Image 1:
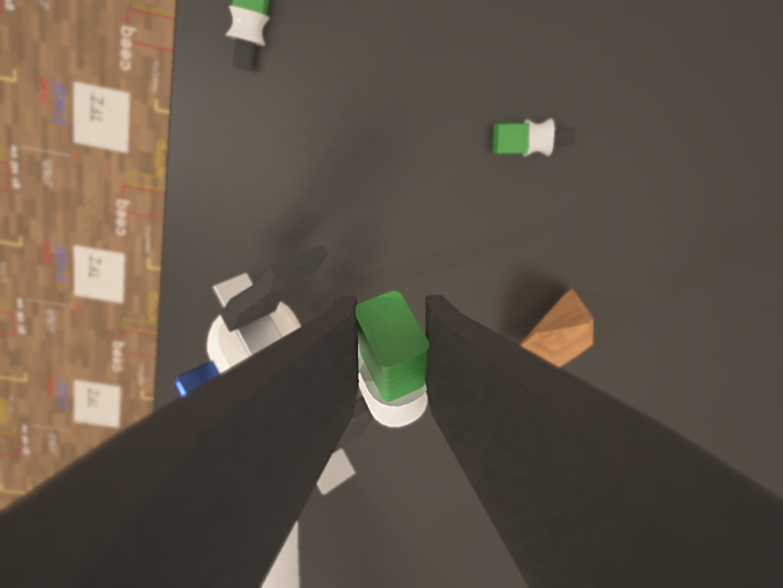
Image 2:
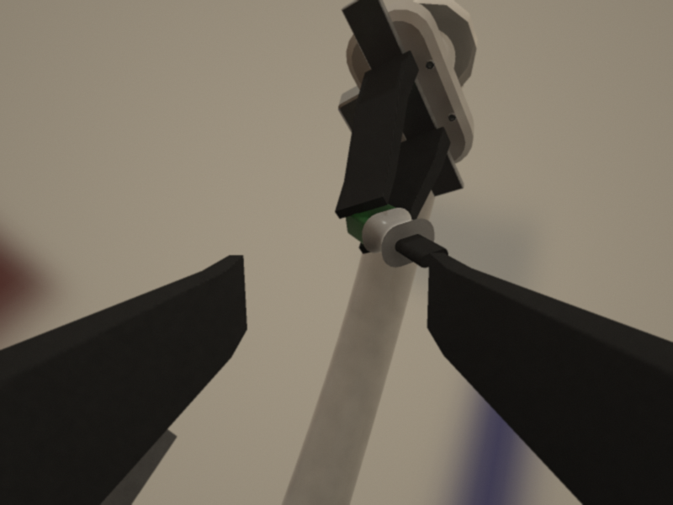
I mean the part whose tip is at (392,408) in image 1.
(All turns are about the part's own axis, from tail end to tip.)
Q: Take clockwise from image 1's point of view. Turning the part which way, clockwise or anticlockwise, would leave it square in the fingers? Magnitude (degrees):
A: 24° clockwise
